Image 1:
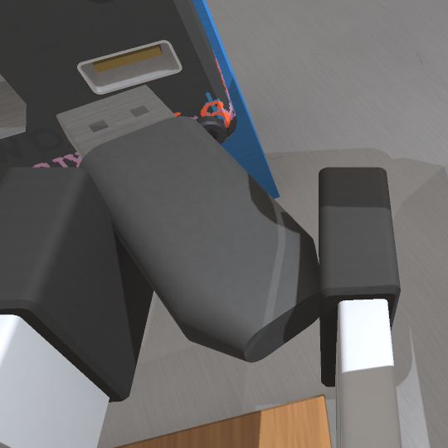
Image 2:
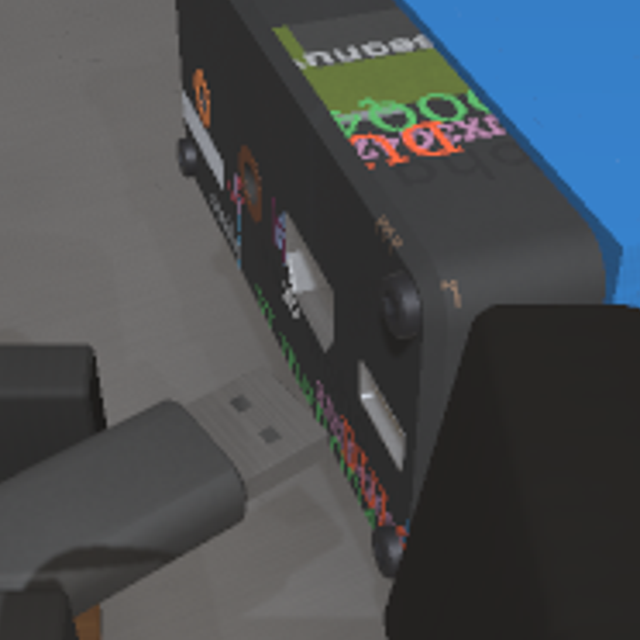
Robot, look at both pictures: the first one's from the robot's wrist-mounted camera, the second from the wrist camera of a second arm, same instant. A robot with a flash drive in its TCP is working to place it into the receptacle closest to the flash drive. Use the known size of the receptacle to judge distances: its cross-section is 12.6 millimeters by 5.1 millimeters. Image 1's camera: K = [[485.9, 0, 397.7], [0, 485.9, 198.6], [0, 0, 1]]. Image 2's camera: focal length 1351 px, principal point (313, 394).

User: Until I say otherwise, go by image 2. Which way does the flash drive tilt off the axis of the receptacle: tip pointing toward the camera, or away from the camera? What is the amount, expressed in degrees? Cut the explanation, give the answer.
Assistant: 14° away

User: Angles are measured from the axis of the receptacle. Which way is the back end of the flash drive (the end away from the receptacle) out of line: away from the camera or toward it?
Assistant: Toward it

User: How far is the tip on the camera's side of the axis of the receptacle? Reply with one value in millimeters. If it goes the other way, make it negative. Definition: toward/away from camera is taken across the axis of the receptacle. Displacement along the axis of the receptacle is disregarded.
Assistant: -3.0

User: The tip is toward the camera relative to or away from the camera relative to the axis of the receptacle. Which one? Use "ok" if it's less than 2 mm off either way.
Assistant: Away

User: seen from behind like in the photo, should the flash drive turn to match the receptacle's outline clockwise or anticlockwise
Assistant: anticlockwise

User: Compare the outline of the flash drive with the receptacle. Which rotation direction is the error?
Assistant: Clockwise

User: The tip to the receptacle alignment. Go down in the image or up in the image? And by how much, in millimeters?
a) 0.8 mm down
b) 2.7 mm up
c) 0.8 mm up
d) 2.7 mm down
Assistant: d

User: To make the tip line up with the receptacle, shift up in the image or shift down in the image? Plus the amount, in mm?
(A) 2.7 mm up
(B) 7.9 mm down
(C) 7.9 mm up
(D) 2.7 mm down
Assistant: D

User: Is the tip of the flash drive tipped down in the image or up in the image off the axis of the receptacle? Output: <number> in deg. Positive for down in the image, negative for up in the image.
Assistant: -14
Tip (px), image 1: (108, 111)
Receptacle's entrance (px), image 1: (131, 67)
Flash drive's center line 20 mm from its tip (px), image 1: (174, 191)
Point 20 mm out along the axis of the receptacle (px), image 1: (144, 155)
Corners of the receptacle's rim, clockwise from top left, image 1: (78, 65), (166, 41), (180, 69), (97, 93)
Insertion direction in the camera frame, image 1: [-0.40, -0.72, 0.57]
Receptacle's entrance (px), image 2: (381, 415)
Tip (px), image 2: (295, 410)
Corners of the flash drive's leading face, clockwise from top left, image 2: (264, 363), (330, 432), (326, 458), (262, 389)
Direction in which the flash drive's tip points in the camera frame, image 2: [0.79, -0.42, 0.46]
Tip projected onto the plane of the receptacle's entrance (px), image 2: (368, 393)
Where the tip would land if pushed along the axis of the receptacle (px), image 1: (104, 76)
